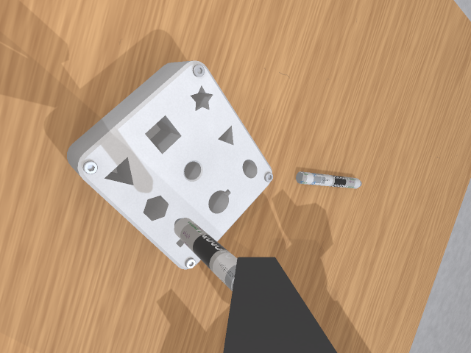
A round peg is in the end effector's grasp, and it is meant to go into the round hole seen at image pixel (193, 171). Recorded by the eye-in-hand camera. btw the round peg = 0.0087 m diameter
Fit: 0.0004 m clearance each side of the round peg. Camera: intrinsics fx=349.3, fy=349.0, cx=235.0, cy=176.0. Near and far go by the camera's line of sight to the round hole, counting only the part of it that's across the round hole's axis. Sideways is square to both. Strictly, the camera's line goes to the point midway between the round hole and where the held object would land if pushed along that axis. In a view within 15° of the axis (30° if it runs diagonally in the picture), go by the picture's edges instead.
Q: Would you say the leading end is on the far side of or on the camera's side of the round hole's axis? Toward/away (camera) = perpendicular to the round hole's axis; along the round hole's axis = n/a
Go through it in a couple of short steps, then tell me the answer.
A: Leading end at (179, 223), round hole at (193, 171)
Gap along the axis ≈ 20.4 mm
Pushed straight in, it lands at (160, 209)
Its miss has a component of 7.9 px towards the camera
Scale that way ≈ 1.81 px/mm
Offset = 7.9 / 1.81 = 4.4 mm
Final answer: camera's side
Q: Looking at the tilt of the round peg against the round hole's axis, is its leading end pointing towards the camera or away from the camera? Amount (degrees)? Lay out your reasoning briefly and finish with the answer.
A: If it were straight, the round peg would be seen about 33° from end-on
It's seen about 31° from end-on
Its back end leans 33 - 31 = 2° towards the camera, so its leading end points away from the camera
Final answer: 2° away
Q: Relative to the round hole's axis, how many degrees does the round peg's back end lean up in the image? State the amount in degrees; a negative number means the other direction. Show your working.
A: Leading end at (179, 223)
30 mm back along its center line: (210, 252)
If it were straight, that would be at (215, 250)
The difference has a component of 3.3 px down in the image
At about 2.82 px/mm, that's 3.3 / 2.82 = 1.2 mm
Its back end leans asin(1.2 / 30) = 2° that way, so its leading end points up in the image
Final answer: -2
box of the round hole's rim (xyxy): [184, 161, 201, 180]
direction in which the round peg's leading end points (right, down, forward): [-0.51, -0.24, 0.83]
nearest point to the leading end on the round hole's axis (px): (214, 180)
